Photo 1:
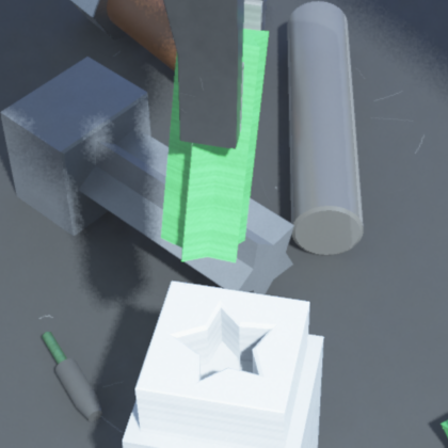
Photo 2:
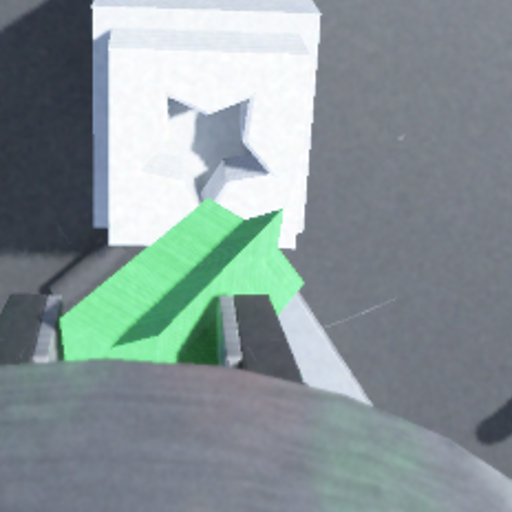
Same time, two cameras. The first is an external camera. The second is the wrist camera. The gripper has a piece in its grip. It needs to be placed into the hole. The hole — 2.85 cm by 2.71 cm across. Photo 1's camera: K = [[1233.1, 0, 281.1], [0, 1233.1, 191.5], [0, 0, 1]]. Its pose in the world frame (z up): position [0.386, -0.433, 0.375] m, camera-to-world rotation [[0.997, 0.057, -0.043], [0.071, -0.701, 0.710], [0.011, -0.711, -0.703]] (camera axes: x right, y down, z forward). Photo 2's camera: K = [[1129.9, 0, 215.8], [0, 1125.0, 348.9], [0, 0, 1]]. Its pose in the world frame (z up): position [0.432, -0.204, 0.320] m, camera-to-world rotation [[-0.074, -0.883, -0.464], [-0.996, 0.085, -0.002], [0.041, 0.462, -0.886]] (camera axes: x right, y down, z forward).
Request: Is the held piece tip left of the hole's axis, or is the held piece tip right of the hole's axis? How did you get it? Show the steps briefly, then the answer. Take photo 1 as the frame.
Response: Tip at [204, 245], hole at [225, 343]
Gap along the axis ≈ 47.7 mm
Pushed straight in, it lands at [210, 355]
Its miss has a component of 15.7 px left
Scale that way ≈ 3.39 px/mm
Offset = 15.7 / 3.39 = 4.6 mm
=> left

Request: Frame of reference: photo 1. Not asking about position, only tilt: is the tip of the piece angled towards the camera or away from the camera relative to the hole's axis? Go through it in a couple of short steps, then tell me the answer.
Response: If it were straight, the piece would be seen about 43° from end-on
It's seen about 64° from end-on
Its rear end leans 64 - 43 = 21° away from the camera, so its tip points towards the camera
=> towards

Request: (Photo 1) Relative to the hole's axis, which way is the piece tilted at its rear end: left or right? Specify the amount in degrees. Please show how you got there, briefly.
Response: Tip at [204, 245]
20 mm back along its center line: [211, 176]
If it were straight, that would be at [202, 192]
The difference has a component of 10.0 px right
At about 3.88 px/mm, that's 10.0 / 3.88 = 2.6 mm
Its rear end leans asin(2.6 / 20) = 7° that way, so its tip points left
=> 7° right

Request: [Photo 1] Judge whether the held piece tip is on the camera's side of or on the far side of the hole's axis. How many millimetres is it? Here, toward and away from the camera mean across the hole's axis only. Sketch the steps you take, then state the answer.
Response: Photo 1: tip at [204, 245], hole at [225, 343]
Photo 2: tip at [243, 254], hole at [205, 153]
Let g be the gap along the axis, d the offset away from photo 1's camera, and s the offset to the right in photo 1
s ≈ -4.6 mm
In photo 1 it looks 26.2 mm out along the axis: 0.62 g + 0.78 d + 0.01 s = 26.2
In photo 2 it looks 4.8 mm across the axis (right is positive): -0.99 d - 0.12 s = 4.8
Solving: g = 47.7 mm, d = -4.3 mm
=> 4.3 mm to the camera's side

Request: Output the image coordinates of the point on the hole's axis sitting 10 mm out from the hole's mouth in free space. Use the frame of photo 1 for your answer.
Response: [224, 321]

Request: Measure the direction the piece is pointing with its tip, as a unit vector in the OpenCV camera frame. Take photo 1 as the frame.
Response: [-0.11, 0.91, 0.40]

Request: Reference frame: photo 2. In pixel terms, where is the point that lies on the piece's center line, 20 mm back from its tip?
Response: [206, 292]

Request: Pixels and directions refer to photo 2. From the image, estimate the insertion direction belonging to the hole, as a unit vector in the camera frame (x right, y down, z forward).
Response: [-0.04, -0.46, 0.89]

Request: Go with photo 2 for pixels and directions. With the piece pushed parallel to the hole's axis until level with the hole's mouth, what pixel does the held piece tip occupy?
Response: [230, 169]

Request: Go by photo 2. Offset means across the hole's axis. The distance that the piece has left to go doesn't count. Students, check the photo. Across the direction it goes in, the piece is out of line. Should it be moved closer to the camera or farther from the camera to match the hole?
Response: Closer

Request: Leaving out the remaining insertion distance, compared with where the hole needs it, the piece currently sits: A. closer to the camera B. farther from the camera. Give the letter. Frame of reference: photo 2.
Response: B
